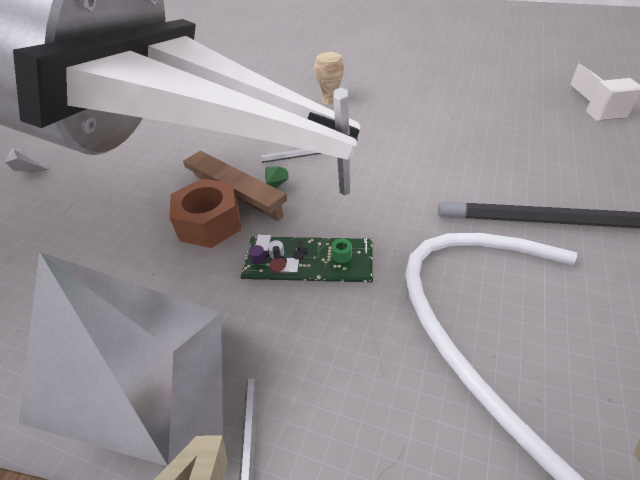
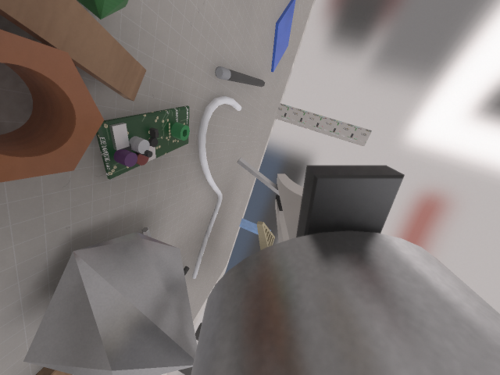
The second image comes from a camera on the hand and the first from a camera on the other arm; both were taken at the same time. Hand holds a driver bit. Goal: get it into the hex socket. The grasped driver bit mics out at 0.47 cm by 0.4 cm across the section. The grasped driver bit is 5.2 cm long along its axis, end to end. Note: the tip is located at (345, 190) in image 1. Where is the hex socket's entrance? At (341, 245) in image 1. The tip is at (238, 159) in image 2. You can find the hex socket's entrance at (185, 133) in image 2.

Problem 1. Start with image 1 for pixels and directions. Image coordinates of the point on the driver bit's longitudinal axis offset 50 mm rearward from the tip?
(341, 98)
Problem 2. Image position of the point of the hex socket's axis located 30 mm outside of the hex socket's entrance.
(340, 195)
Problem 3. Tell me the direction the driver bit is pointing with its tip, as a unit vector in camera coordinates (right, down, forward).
[0.07, 0.40, 0.91]
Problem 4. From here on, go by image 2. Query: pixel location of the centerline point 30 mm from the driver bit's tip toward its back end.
(276, 189)
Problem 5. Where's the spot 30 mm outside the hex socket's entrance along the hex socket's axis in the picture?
(228, 148)
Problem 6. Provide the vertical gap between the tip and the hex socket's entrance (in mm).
37.4 mm
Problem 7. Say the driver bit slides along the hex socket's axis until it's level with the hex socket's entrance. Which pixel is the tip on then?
(187, 141)
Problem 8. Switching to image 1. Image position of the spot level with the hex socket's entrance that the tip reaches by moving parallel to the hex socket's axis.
(346, 255)
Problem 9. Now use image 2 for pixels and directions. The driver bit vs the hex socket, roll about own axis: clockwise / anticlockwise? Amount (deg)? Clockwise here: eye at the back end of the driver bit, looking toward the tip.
Can't tell exactly from this view: probably between 18.0 deg clockwise and 12.0 deg anticlockwise. A closer look or another angle would help.
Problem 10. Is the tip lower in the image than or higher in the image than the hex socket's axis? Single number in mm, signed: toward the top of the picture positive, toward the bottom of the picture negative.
-4.3
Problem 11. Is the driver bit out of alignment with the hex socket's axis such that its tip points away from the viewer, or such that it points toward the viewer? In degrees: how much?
Toward, 9.4 deg
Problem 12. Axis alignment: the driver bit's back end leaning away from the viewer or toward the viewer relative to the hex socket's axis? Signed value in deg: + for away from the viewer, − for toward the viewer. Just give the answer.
9.4
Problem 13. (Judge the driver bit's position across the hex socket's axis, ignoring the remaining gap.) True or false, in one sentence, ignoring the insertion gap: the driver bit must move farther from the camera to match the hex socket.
False, it must not move farther from the camera.
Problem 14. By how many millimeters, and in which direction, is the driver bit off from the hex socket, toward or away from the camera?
4.7 mm away from the camera
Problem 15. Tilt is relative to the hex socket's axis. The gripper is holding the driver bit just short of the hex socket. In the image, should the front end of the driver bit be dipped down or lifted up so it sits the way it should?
down
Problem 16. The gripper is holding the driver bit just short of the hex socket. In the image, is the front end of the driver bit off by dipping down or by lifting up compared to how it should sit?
up
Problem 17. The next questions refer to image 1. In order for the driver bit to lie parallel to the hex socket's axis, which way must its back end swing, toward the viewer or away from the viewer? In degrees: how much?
Away, 20.3 deg
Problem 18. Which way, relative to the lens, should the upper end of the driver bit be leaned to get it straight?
Away from the lens
